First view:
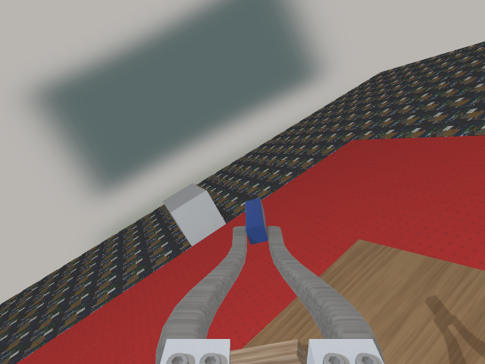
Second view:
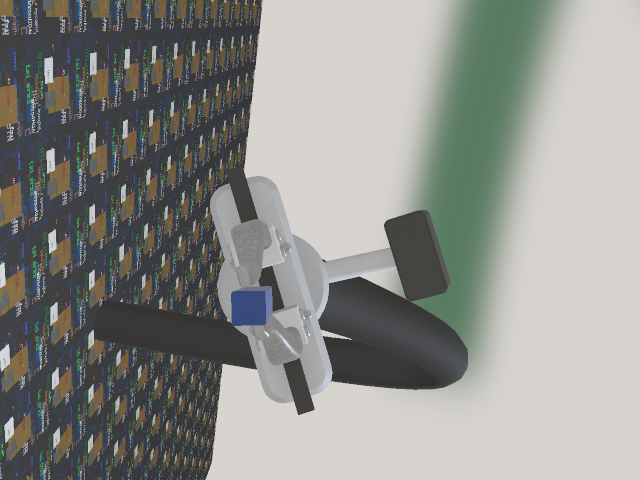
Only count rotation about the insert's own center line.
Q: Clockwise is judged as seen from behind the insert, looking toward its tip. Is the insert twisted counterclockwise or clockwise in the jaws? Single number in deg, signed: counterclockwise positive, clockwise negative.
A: 16

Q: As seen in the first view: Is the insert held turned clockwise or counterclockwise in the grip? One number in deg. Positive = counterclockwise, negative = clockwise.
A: 16

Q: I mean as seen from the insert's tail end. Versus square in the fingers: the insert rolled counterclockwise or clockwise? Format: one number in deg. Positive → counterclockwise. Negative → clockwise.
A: 16

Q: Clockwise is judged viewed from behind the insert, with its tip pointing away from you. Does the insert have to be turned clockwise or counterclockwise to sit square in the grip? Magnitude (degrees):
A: clockwise, 16°
